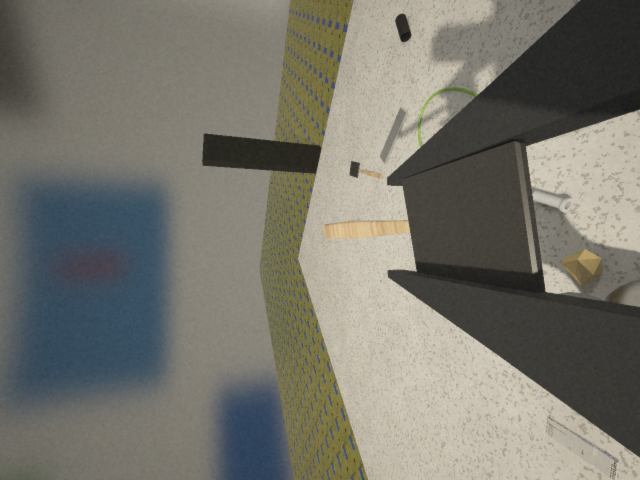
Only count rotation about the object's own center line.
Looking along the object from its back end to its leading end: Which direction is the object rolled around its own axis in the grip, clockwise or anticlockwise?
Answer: Anticlockwise
